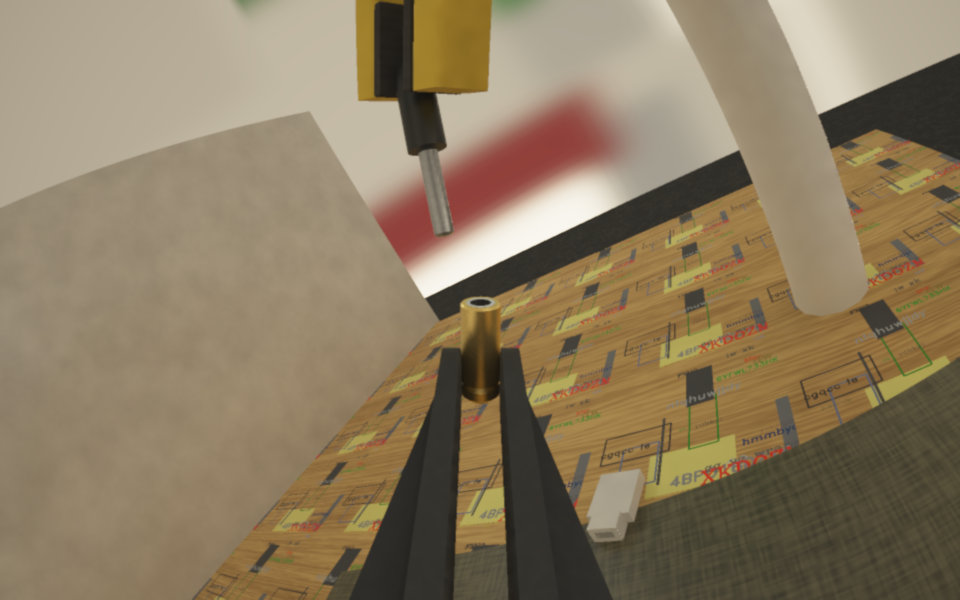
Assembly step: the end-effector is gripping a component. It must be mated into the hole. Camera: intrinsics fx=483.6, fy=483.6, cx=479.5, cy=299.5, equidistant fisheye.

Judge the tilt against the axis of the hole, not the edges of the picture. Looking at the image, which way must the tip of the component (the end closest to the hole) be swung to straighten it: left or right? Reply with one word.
left
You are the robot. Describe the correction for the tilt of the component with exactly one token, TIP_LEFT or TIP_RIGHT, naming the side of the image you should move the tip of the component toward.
TIP_LEFT
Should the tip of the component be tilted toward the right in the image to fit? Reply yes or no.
no
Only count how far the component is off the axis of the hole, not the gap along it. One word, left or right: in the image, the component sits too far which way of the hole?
left
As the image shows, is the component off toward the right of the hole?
No
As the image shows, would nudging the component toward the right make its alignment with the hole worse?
No
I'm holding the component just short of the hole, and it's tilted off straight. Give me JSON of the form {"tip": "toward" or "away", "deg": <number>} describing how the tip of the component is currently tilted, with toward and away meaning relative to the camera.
{"tip": "toward", "deg": 17}
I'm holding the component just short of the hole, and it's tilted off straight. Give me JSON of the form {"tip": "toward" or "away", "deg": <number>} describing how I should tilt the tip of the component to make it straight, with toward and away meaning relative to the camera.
{"tip": "away", "deg": 17}
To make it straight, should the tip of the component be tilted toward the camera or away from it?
The tip should be tilted 17° away from the camera.
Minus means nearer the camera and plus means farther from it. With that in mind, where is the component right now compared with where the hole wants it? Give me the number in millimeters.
-6.3 mm
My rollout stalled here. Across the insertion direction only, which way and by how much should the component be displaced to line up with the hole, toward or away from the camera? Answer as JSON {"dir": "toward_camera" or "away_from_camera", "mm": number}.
{"dir": "away_from_camera", "mm": 6.3}
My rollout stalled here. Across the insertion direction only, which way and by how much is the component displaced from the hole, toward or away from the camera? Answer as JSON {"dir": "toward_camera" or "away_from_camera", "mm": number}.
{"dir": "toward_camera", "mm": 6.3}
